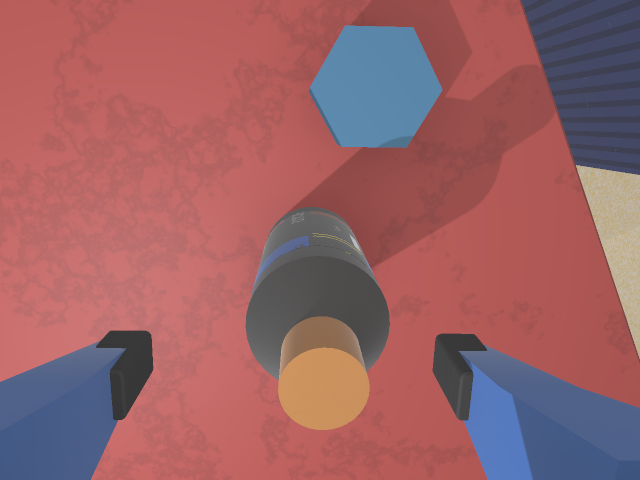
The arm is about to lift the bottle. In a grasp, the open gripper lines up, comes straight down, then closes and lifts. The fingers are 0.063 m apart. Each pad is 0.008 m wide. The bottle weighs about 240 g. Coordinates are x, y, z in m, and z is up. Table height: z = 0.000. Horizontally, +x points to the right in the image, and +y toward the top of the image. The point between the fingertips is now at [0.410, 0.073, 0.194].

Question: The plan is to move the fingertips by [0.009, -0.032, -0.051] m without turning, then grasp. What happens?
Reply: It's held firmly, and lifts cleanly.

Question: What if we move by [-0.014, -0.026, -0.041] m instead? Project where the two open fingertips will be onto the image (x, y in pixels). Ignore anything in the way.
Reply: [152, 369] and [351, 370]

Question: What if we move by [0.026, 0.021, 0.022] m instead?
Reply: [262, 294] and [621, 298]

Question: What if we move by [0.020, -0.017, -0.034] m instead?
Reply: [258, 351] and [466, 352]
